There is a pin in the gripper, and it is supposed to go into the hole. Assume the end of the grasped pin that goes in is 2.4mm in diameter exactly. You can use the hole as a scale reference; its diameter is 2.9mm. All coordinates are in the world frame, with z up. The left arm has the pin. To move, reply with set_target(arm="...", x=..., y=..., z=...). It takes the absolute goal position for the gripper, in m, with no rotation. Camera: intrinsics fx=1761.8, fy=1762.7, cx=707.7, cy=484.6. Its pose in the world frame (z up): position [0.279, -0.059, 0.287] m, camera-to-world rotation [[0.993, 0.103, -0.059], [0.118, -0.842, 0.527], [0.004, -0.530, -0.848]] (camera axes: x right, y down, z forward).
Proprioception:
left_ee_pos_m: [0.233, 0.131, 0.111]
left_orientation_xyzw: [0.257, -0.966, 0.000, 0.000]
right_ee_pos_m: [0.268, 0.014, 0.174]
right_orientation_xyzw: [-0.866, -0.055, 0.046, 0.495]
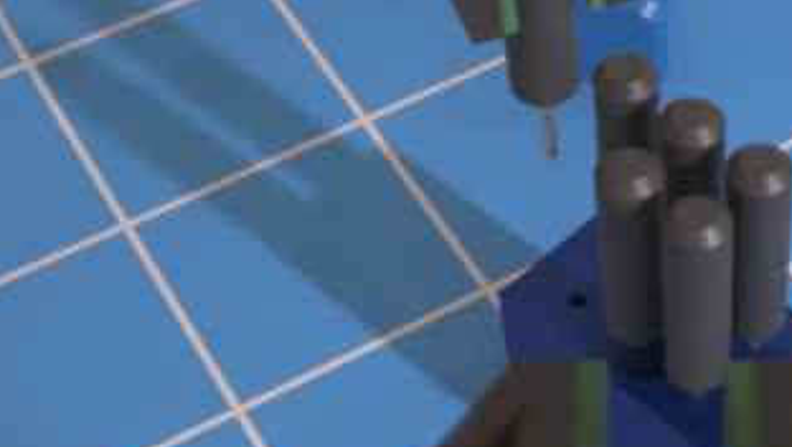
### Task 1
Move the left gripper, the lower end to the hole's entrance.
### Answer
set_target(arm="left", x=0.235, y=0.132, z=0.075)
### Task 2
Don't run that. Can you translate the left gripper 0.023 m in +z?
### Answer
set_target(arm="left", x=0.233, y=0.131, z=0.134)
